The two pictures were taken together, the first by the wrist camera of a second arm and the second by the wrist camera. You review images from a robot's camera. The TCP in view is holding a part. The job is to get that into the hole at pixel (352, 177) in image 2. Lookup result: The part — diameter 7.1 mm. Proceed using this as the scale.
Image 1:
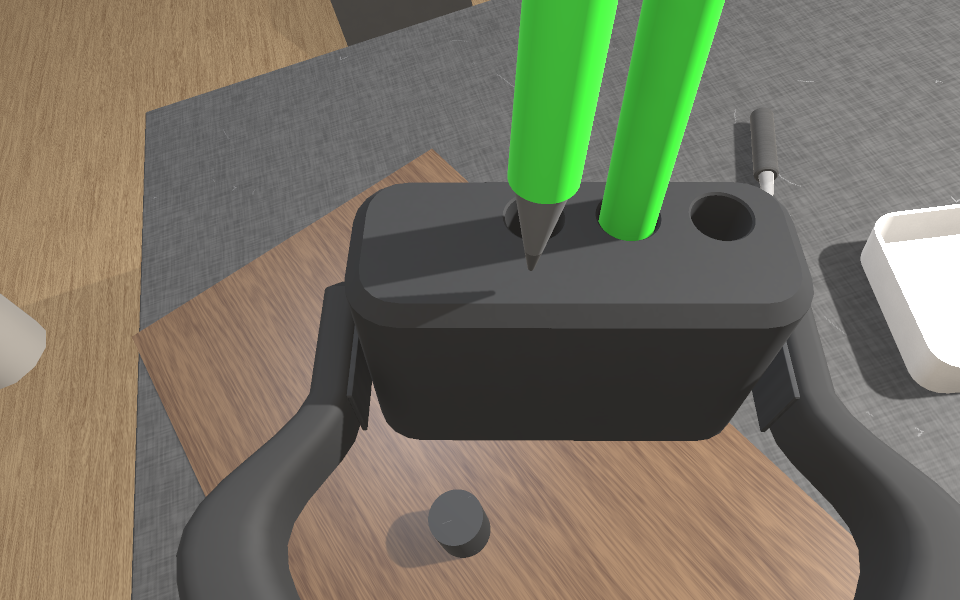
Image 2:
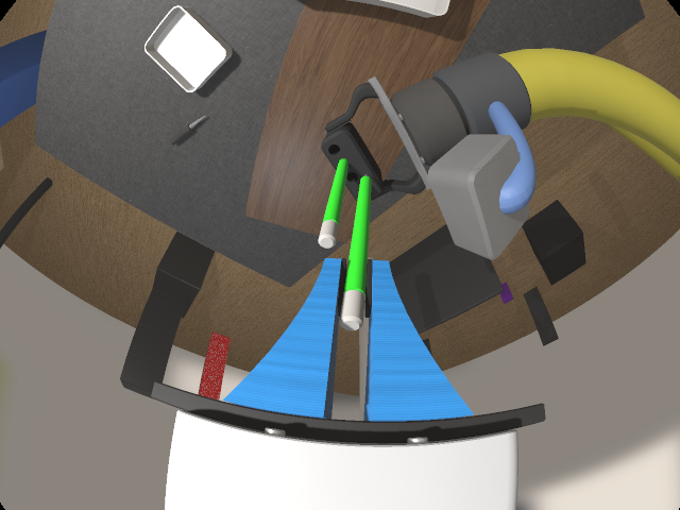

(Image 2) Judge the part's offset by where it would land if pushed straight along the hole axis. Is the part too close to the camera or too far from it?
Too close
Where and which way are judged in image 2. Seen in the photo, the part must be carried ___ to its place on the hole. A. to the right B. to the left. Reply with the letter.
B
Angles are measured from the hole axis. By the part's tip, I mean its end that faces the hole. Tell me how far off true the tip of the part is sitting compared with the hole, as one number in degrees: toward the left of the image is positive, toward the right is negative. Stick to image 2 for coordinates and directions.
-2°
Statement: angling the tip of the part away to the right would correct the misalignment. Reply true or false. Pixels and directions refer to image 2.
false
